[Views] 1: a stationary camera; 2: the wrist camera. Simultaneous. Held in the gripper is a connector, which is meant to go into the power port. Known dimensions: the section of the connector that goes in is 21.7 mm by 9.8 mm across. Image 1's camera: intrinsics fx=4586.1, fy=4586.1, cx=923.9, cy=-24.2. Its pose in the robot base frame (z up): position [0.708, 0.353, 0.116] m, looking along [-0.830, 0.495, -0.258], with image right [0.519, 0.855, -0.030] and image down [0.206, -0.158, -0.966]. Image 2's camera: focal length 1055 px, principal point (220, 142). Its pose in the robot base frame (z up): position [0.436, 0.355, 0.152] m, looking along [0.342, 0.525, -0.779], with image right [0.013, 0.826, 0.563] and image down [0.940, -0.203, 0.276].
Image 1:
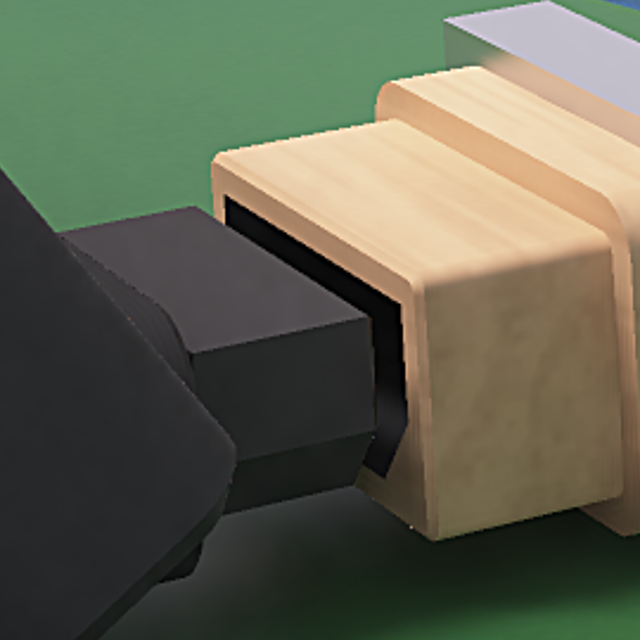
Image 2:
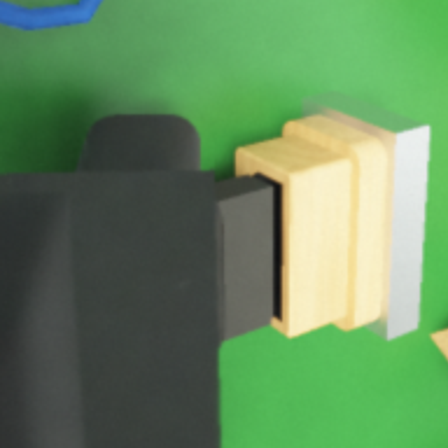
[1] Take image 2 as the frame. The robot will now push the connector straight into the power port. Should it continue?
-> Yes. It's lined up and straight, so guide it straight in.
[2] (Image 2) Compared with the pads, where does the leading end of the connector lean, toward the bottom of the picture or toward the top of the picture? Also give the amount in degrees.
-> 0°
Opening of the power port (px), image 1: (315, 341)
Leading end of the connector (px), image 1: (289, 349)
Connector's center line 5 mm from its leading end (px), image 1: (197, 369)
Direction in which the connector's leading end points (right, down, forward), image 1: [0.85, -0.16, 0.49]
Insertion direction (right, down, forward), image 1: [0.85, -0.16, 0.49]
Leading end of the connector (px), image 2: (253, 244)
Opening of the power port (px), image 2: (261, 242)
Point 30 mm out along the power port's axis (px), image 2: (78, 300)
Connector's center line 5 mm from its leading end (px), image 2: (225, 253)
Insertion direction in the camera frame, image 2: [0.83, -0.20, 0.53]
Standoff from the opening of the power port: 1.4 mm
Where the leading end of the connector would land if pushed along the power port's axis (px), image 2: (261, 242)
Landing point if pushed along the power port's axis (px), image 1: (314, 343)
